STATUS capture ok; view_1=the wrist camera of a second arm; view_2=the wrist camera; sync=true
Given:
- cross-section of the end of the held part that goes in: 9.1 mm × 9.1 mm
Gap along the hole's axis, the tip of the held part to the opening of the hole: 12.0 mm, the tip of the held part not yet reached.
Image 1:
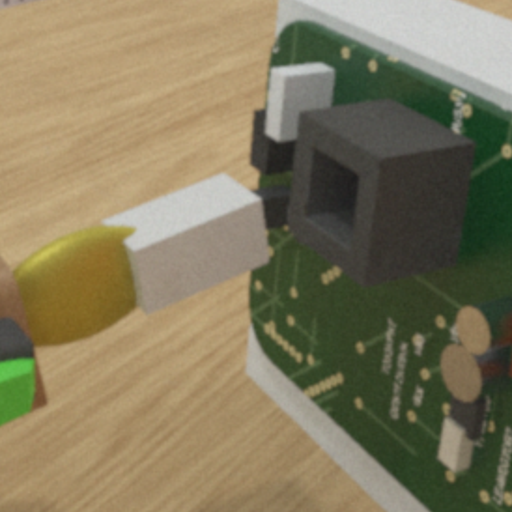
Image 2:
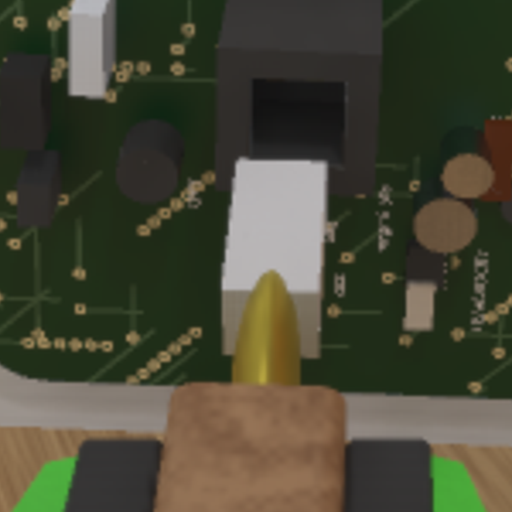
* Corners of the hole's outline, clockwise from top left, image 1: (311, 146), (358, 175), (349, 249), (304, 217)
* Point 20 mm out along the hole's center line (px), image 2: (287, 226)
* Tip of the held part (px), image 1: (247, 216)
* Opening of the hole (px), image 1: (330, 197)
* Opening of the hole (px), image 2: (297, 123)
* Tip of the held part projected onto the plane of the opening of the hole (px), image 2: (287, 132)
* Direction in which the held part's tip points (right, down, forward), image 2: [0.01, -0.54, 0.84]

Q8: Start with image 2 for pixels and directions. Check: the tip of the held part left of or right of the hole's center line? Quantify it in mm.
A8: 0.9 mm left

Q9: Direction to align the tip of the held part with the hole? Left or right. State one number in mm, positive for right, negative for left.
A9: 0.9
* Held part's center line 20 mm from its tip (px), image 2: (268, 345)

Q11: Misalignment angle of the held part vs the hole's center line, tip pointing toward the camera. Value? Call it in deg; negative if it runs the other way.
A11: 13
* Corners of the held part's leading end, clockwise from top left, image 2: (239, 159), (324, 161), (323, 222), (241, 220)

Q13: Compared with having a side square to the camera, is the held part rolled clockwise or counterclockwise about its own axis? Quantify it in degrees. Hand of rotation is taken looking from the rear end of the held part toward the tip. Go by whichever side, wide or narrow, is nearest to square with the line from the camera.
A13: 4 degrees counterclockwise
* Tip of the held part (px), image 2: (282, 191)

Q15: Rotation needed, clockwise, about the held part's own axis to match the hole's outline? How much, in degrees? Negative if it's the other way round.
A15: 1
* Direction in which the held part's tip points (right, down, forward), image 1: [0.86, -0.33, 0.39]
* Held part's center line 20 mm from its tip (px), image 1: (105, 275)
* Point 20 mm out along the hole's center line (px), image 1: (196, 221)

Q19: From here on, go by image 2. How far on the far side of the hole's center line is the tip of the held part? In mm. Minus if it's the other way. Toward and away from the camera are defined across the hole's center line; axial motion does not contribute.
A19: 1.2
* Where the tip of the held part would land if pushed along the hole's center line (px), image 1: (325, 201)

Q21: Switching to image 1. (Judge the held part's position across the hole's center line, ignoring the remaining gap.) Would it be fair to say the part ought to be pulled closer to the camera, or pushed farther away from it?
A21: pulled

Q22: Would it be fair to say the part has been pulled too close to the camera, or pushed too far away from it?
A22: pushed
